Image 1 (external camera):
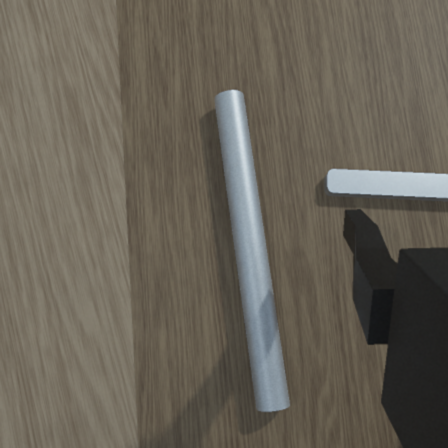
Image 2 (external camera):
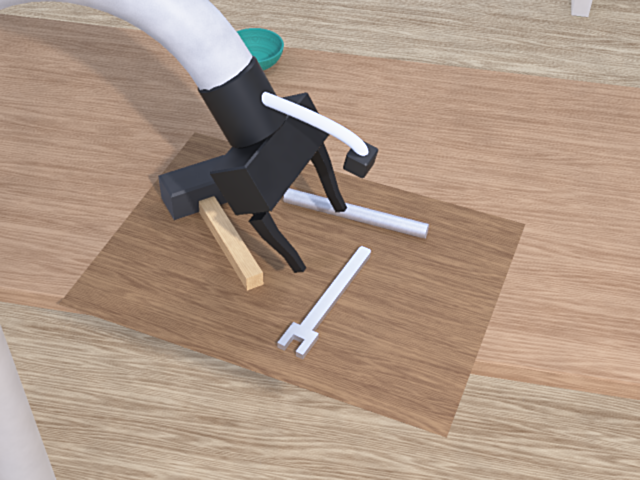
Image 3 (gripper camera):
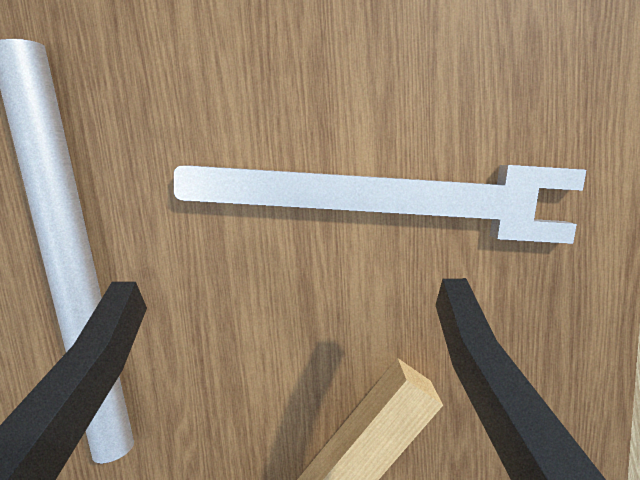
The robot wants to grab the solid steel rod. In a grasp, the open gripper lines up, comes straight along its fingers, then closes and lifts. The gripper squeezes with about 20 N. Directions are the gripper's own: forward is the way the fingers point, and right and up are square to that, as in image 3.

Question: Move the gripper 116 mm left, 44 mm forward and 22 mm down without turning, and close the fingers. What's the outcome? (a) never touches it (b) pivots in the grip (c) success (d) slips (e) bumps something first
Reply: c
